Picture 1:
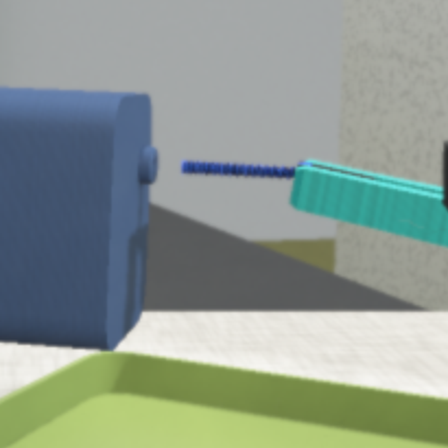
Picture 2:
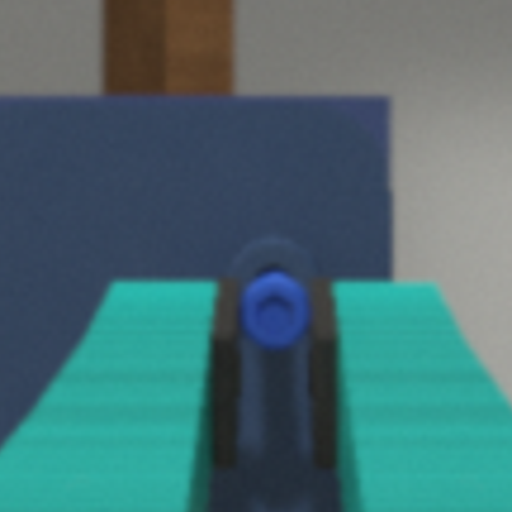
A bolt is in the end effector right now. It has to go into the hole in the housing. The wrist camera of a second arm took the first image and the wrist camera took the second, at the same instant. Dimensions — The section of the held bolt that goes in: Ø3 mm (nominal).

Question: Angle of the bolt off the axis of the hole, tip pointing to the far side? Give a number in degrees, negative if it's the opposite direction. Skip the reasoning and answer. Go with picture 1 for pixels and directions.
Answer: 0
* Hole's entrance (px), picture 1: [155, 165]
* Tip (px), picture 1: [182, 167]
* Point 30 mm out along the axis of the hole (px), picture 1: [298, 173]
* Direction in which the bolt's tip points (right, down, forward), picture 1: [-0.99, -0.03, 0.15]
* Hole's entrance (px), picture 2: [273, 287]
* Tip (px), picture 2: [275, 291]
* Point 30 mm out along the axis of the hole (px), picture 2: [272, 310]
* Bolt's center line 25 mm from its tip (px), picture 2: [274, 312]
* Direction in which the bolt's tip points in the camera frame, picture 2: [0.00, 0.07, 1.00]
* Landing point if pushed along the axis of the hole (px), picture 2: [275, 287]
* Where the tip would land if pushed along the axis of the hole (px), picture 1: [155, 165]
